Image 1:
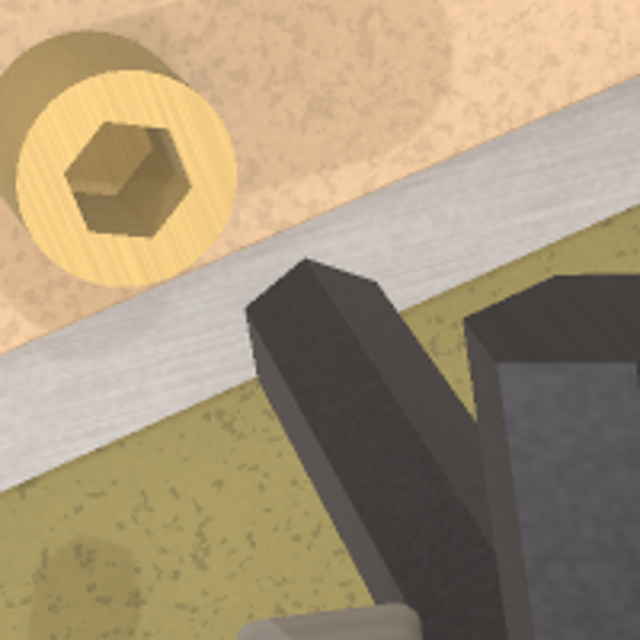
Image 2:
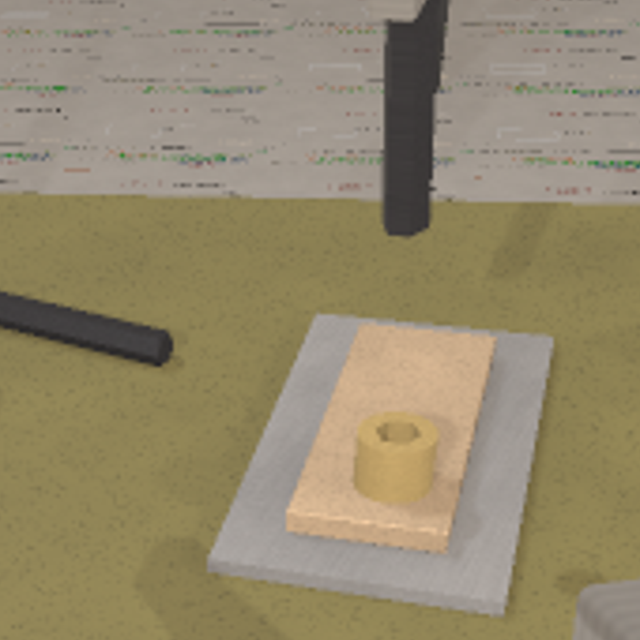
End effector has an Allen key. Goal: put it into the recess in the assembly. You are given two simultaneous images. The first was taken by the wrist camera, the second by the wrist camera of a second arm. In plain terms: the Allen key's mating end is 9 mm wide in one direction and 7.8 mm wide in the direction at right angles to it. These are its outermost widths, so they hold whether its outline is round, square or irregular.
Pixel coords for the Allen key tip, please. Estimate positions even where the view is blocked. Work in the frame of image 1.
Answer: [315, 327]
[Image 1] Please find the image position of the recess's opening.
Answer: [128, 180]
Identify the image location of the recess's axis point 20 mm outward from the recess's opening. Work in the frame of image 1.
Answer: [207, 267]
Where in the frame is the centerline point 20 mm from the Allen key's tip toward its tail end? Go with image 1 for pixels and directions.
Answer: [391, 452]
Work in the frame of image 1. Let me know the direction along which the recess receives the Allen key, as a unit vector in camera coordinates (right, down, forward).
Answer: [-0.44, -0.43, 0.79]
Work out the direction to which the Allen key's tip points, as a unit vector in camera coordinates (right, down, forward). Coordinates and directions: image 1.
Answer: [-0.33, -0.43, 0.84]
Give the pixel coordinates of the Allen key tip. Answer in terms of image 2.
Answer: [405, 227]
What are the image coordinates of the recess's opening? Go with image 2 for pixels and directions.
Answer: [398, 432]
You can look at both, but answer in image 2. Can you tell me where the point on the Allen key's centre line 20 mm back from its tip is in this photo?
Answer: [408, 120]
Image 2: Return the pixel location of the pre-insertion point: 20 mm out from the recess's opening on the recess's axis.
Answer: [408, 340]
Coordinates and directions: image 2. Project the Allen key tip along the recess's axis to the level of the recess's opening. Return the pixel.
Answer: [384, 426]
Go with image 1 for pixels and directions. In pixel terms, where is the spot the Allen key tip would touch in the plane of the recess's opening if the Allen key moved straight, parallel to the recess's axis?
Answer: [131, 136]
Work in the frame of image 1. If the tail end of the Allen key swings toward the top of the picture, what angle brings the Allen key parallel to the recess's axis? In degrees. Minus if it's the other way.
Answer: -1
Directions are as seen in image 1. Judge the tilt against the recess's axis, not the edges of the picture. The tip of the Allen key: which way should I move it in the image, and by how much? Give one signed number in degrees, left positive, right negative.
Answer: 7°
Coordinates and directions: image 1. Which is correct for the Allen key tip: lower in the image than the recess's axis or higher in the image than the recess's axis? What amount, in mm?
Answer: 3.2 mm higher
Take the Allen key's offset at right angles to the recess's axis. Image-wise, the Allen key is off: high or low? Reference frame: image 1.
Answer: High
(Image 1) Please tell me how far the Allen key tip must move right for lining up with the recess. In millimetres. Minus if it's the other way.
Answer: -0.6
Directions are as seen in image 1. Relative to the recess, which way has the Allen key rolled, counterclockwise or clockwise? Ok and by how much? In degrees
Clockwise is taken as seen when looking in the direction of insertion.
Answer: 11 deg clockwise
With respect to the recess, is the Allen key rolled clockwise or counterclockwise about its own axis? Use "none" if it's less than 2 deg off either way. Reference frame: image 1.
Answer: Clockwise
